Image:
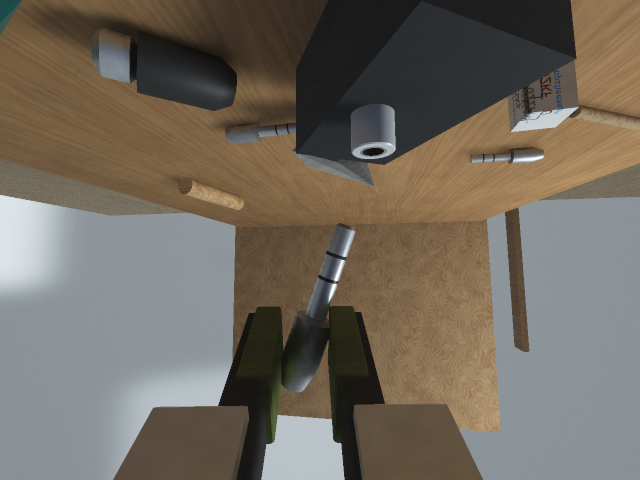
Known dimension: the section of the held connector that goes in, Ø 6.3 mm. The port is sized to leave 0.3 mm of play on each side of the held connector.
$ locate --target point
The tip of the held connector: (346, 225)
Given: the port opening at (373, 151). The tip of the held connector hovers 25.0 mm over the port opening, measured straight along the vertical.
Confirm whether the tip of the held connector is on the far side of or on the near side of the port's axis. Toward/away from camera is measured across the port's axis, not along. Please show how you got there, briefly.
Tip at (346, 225), port at (373, 151)
Gap along the axis ≈ 25.0 mm
Pushed straight in, it lands at (345, 144)
Its miss has a component of 9.1 px to the near side
Scale that way ≈ 1.2 px/mm
Offset = 9.1 / 1.2 = 7.6 mm
=> near side

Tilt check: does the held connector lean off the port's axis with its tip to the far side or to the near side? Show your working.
If it were straight, the held connector would be seen about 83° from end-on
It's seen about 89° from end-on
Its back end leans 89 - 83 = 6° to the far side, so its tip points to the near side
=> near side
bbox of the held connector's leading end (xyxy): [339, 222, 353, 227]
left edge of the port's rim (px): (362, 152)
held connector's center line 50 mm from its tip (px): (294, 379)
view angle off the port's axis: 69°
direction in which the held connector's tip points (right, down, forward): [0.32, -0.95, -0.05]
